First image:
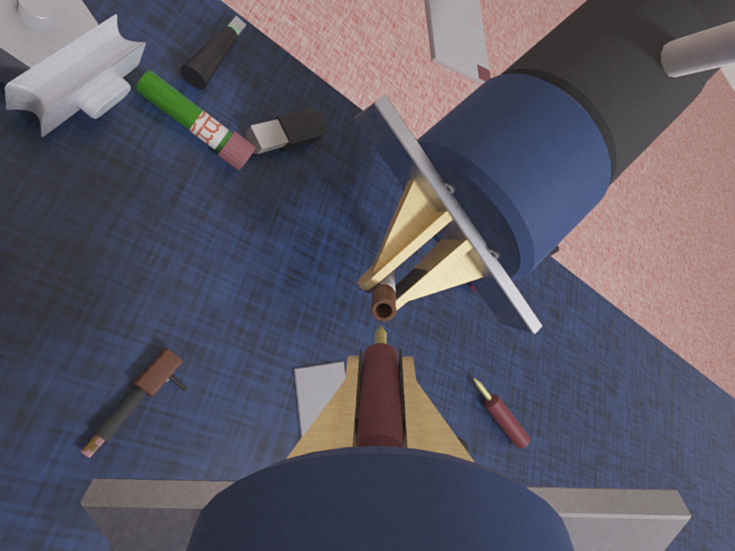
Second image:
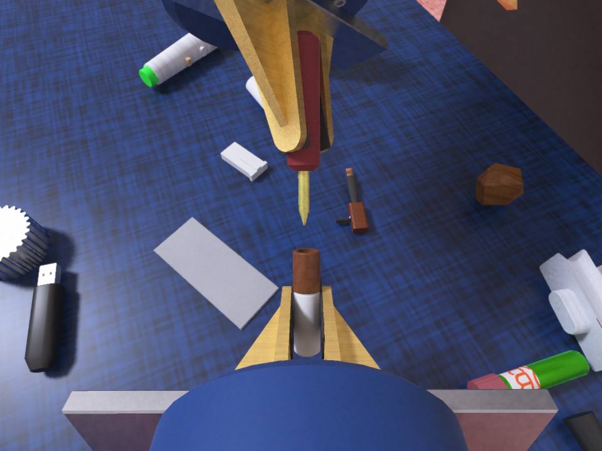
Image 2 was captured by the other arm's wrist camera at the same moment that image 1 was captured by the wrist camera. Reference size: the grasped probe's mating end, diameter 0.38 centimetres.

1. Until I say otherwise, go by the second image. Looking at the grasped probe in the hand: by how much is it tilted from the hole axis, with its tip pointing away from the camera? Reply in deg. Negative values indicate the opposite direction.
0
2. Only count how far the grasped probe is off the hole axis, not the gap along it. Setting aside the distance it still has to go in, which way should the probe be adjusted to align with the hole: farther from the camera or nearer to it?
Nearer
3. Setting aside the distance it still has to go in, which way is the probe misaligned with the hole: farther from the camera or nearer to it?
Farther
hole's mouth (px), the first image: [383, 310]
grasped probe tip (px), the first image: [380, 325]
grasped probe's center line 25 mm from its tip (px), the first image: [380, 365]
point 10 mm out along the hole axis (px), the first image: [383, 323]
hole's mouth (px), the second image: [306, 250]
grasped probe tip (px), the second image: [304, 225]
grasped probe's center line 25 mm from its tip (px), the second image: [303, 152]
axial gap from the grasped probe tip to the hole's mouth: 8.6 mm
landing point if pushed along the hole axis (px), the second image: [304, 249]
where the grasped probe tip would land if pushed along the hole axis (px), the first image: [380, 314]
